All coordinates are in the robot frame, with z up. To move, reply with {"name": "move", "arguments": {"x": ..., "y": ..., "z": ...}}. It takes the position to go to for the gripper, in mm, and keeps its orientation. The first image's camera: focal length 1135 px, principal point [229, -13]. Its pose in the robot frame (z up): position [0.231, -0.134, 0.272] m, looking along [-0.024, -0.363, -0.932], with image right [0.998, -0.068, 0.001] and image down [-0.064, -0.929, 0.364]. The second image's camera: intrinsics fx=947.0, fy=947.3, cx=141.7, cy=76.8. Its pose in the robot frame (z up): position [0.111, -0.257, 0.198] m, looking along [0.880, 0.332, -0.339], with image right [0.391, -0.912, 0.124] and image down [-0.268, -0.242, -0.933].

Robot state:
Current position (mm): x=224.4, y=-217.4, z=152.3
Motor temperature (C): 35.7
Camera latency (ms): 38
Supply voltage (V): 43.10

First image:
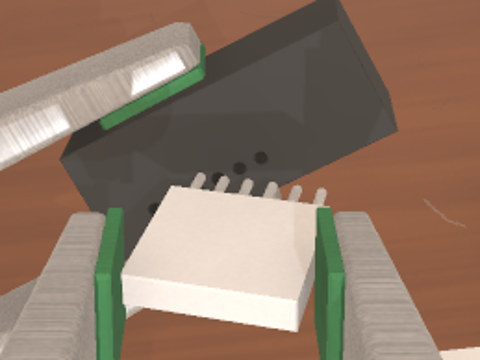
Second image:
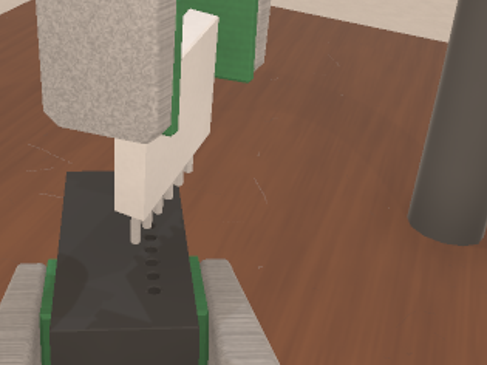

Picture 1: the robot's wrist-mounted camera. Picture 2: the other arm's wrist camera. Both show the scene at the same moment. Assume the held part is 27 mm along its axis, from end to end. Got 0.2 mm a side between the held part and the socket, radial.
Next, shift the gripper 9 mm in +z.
{"name": "move", "arguments": {"x": 224.4, "y": -217.4, "z": 161.3}}
